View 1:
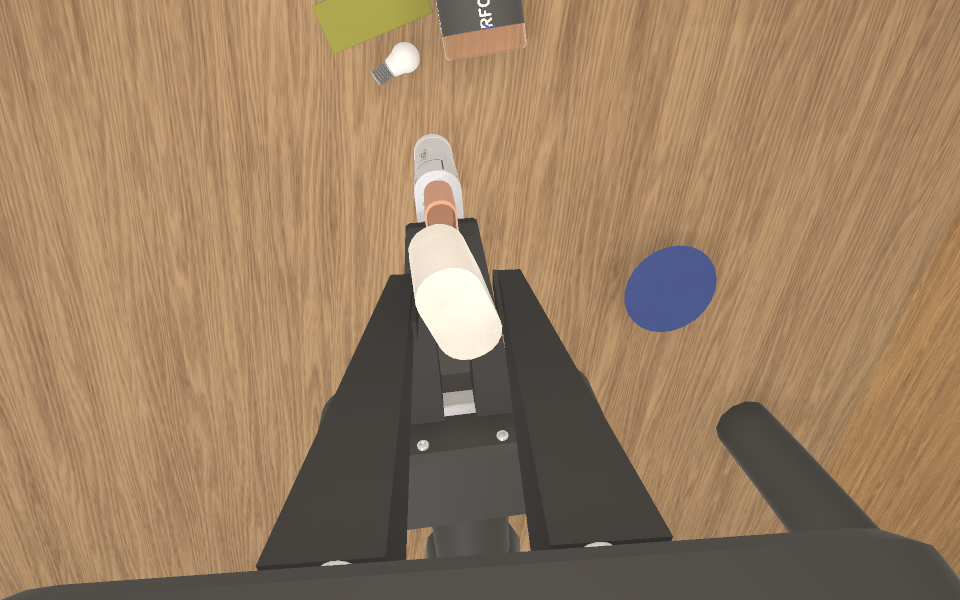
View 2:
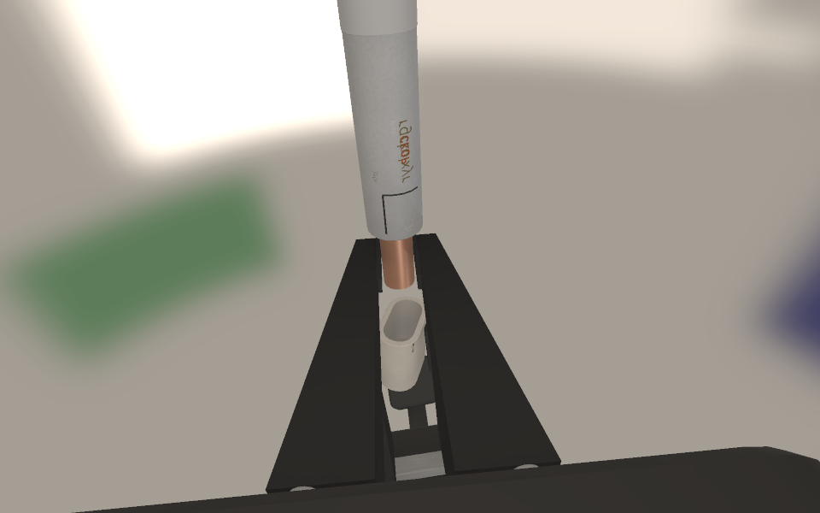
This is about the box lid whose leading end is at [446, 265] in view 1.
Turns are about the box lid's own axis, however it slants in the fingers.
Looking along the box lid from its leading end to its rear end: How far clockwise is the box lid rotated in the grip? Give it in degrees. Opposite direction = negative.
23
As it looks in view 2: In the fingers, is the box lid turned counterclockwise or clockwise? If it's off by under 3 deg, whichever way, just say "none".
Clockwise
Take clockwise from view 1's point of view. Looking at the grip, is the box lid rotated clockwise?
No
